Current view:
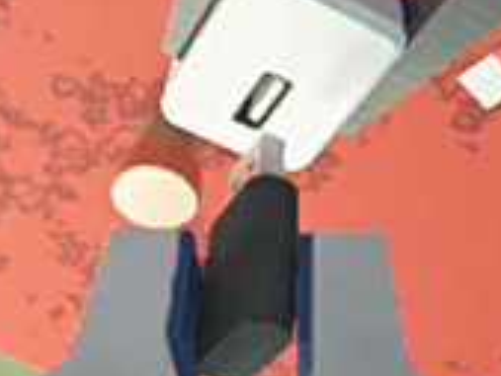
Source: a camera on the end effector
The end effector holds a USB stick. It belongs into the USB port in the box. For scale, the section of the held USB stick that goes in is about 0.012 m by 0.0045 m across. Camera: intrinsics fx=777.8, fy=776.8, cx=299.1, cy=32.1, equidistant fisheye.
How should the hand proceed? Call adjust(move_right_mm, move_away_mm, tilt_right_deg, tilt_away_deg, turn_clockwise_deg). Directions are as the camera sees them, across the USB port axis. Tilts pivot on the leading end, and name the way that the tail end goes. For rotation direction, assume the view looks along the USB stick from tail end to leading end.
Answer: adjust(0.0, 0.0, 0, 0, 0)
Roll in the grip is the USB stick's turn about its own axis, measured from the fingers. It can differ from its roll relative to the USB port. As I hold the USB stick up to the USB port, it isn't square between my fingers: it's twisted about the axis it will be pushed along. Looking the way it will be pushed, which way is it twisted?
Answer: Clockwise
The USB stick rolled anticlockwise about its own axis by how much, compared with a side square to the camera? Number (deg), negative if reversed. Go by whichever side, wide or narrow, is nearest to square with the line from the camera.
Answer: -26
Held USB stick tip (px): (257, 156)
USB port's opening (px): (261, 102)
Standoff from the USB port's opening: 14 mm
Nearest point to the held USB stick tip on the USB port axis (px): (257, 156)
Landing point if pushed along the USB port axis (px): (261, 102)
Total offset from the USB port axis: 0 mm
